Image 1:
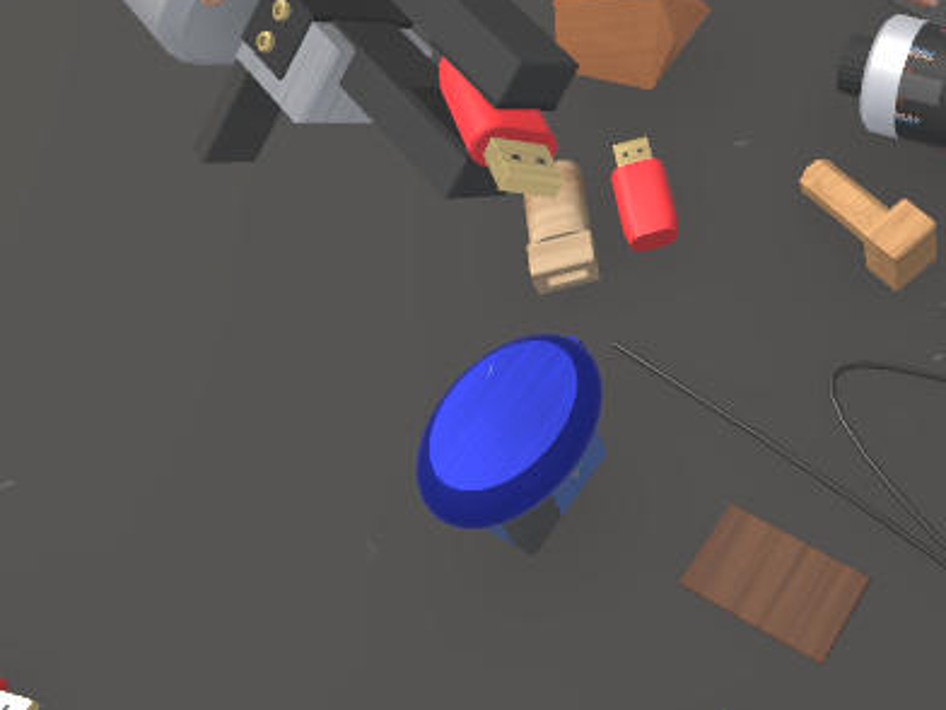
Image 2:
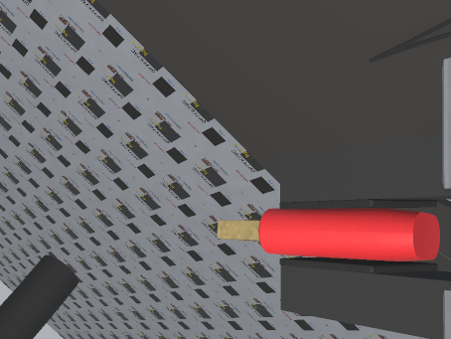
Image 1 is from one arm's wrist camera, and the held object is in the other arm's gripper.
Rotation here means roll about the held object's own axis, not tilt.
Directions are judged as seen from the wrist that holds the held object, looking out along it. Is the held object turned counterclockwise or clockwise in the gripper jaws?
clockwise

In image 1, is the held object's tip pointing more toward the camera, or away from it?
toward

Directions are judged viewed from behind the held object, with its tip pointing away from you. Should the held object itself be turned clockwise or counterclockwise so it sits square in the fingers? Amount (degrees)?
5 deg counterclockwise
